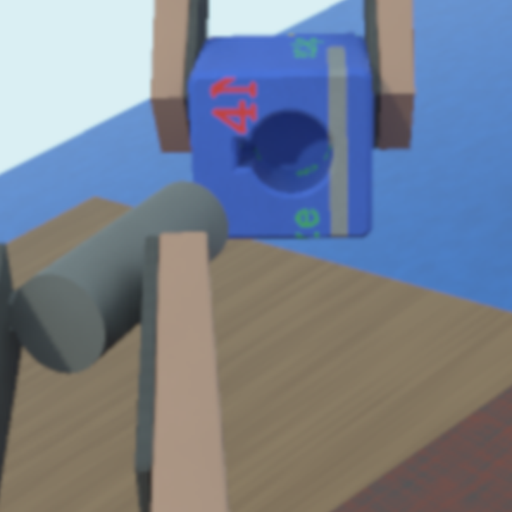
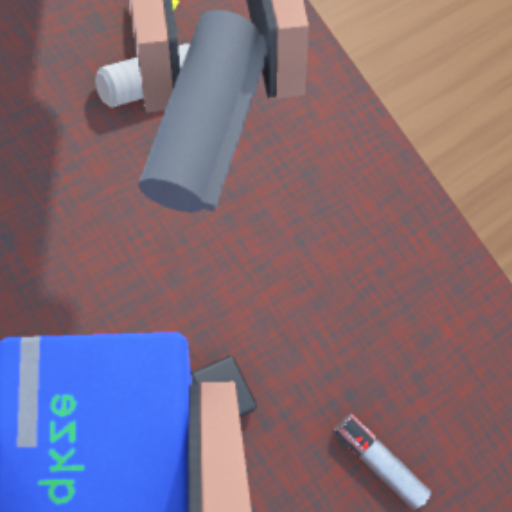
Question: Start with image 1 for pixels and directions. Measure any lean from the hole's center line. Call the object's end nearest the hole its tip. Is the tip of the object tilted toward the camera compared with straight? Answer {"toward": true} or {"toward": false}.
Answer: {"toward": true}
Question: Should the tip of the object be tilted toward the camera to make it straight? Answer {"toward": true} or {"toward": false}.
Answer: {"toward": false}
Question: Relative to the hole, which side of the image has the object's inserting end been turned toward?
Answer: Right
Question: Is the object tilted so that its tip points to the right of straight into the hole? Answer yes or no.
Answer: yes
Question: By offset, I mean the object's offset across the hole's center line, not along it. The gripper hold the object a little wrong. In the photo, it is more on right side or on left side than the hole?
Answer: Left side
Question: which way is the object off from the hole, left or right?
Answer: left
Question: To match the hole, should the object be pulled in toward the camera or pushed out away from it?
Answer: Pulled in
